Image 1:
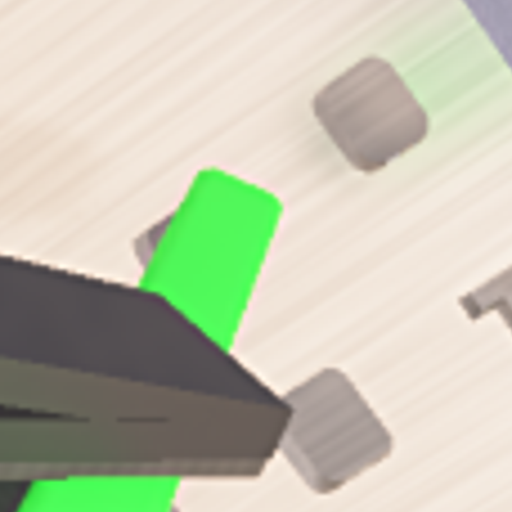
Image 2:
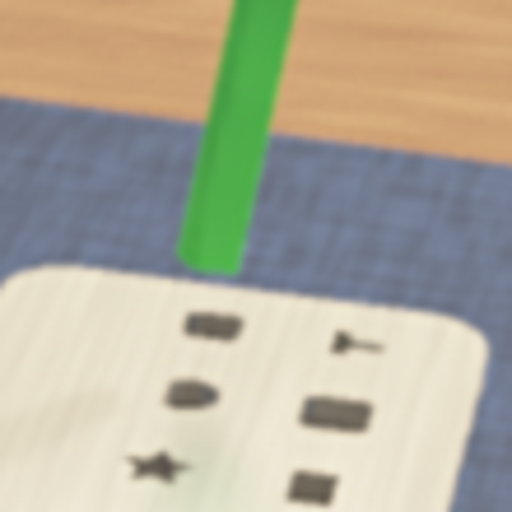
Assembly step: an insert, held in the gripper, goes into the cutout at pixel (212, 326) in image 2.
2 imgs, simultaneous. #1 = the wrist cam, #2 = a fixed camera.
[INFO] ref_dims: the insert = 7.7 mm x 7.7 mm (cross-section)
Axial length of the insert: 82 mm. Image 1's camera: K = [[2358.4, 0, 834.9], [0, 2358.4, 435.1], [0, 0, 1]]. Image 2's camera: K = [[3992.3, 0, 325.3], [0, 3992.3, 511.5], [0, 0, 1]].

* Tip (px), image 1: [227, 220]
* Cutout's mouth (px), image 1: [370, 115]
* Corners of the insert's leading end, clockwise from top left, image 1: [201, 161], [288, 200], [252, 279], [165, 240]
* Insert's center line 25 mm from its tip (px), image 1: [184, 316]
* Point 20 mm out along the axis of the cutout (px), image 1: [299, 173]
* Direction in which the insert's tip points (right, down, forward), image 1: [-0.11, -0.37, 0.92]
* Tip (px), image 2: [207, 263]
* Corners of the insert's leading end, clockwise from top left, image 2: [173, 251], [223, 256], [240, 274], [191, 269]
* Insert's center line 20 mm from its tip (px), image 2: [236, 130]
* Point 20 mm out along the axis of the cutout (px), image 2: [220, 202]
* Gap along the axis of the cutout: 15.0 mm
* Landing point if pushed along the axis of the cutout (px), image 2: [201, 356]
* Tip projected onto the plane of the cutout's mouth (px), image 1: [285, 174]
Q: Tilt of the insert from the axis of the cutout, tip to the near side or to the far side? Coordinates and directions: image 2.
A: Near side
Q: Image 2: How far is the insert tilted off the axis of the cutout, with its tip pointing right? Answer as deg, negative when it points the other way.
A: -9
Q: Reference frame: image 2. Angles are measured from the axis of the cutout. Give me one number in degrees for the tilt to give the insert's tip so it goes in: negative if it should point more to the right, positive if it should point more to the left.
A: -9°
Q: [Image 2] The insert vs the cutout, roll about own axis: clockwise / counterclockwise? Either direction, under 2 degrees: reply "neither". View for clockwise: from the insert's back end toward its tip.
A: Counterclockwise
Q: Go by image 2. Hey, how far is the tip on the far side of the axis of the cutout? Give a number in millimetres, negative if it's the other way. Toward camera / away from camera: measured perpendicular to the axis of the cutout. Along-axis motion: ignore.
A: -9.9
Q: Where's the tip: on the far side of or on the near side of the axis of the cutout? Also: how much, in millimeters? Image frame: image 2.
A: Near side, 9.9 mm
